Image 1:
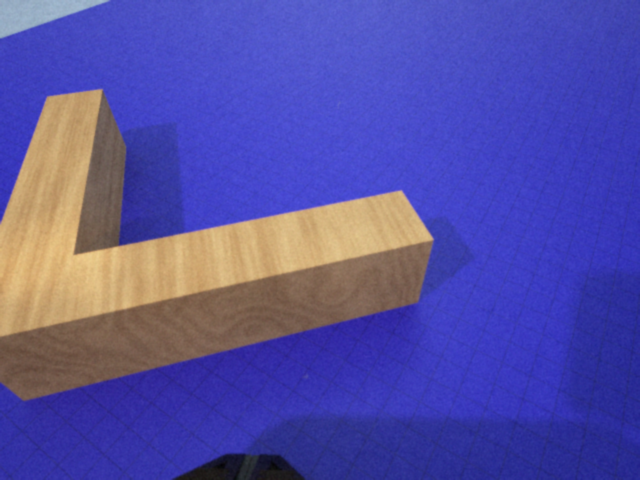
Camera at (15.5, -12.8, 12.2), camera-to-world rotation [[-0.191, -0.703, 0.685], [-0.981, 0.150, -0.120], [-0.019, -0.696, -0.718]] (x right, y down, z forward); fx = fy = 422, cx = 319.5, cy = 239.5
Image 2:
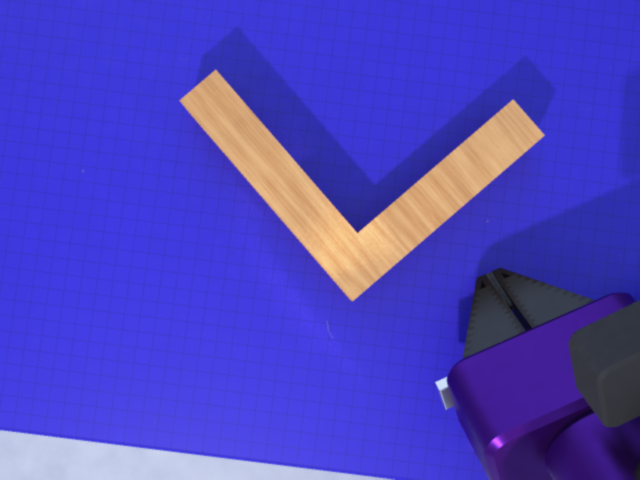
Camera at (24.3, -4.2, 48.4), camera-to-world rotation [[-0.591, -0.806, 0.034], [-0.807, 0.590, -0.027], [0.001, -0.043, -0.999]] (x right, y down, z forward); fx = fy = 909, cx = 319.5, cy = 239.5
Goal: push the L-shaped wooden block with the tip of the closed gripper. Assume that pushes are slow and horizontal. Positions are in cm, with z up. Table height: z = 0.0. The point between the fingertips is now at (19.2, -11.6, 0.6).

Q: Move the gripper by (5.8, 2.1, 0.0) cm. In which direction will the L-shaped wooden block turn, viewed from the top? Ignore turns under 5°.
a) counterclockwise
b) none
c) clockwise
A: b

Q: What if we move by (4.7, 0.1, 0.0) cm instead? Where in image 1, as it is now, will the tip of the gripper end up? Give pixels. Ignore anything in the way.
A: (238, 311)

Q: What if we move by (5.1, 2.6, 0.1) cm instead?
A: (160, 313)
